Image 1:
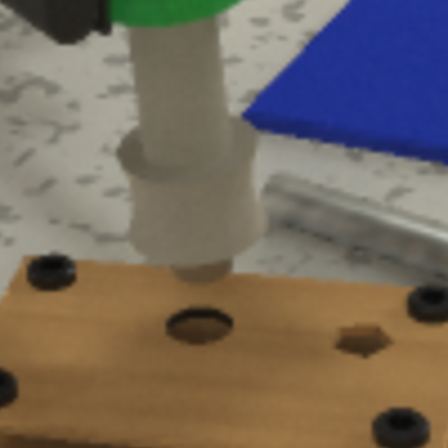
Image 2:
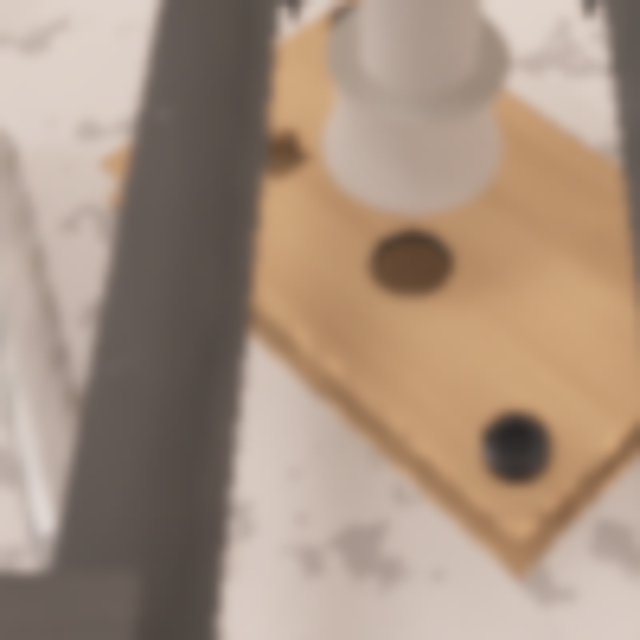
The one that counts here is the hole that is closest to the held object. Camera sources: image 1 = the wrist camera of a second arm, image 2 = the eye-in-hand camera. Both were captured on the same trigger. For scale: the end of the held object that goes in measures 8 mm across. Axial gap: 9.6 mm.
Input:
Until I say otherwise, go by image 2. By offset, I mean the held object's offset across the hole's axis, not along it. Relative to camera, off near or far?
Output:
Far
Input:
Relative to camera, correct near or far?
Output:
Near
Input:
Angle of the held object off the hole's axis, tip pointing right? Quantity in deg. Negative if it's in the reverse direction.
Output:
-4
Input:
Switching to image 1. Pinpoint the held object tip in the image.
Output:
[202, 266]
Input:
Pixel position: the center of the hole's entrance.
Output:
[198, 325]
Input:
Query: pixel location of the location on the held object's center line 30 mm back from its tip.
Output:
[175, 55]
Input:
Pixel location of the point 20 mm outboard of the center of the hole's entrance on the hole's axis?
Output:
[191, 189]
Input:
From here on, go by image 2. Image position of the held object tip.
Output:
[409, 185]
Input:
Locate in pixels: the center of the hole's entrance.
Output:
[411, 262]
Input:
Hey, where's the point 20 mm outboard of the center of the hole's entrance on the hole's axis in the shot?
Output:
[407, 122]
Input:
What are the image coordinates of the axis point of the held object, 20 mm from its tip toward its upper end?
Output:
[420, 35]
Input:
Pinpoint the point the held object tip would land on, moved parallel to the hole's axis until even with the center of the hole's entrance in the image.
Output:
[411, 250]
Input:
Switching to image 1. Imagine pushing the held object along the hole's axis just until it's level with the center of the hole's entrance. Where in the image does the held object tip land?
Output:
[205, 330]
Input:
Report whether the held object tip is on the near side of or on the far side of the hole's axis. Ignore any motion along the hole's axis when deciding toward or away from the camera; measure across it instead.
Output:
Near side
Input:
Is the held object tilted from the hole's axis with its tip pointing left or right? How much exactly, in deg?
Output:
Right, 3°
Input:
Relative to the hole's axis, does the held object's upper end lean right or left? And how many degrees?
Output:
Left, 3°
